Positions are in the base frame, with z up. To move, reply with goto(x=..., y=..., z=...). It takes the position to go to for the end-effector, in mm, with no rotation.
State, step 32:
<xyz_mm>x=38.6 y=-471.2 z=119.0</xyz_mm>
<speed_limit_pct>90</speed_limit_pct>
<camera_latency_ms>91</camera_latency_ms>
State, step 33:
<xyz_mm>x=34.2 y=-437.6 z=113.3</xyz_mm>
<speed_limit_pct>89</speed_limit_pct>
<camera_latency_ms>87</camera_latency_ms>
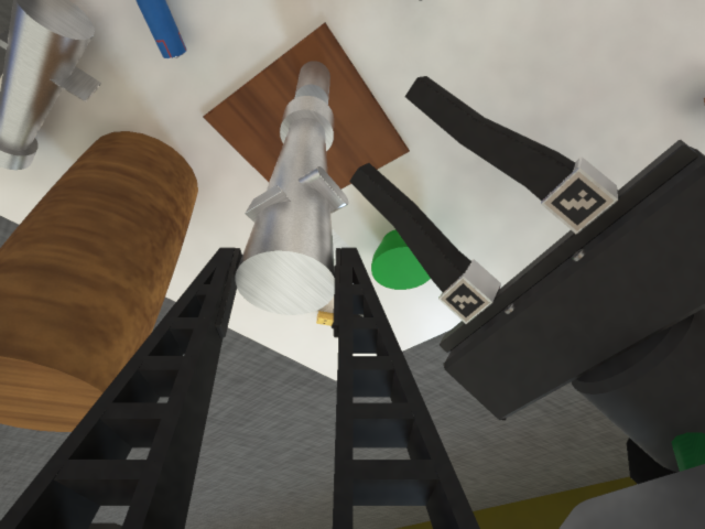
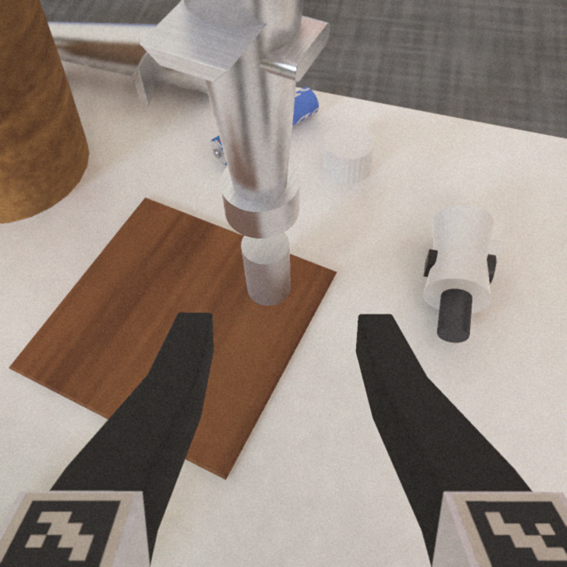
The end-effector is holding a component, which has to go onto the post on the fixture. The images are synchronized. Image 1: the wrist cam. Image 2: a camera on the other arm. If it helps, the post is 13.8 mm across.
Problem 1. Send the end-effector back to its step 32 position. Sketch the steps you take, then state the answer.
Now at x=34.2 y=-437.6 z=113.3
Move by x=4.4 y=-33.6 z=5.7
x: 34.2 + 4.4 = 38.6
y: -437.6 - 33.6 = -471.2
z: 113.3 + 5.7 = 119.0
So: goto(x=38.6, y=-471.2, z=119.0)
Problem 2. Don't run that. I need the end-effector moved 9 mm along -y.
goto(x=34.2, y=-446.6, z=113.3)
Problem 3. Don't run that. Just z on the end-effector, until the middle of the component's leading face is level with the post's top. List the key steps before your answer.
Now at x=34.2 y=-437.6 z=113.3
Move by x=0.0 y=0.0 z=-15.5
x: 34.2 + 0.0 = 34.2
y: -437.6 + 0.0 = -437.6
z: 113.3 - 15.5 = 97.8
So: goto(x=34.2, y=-437.6, z=97.8)
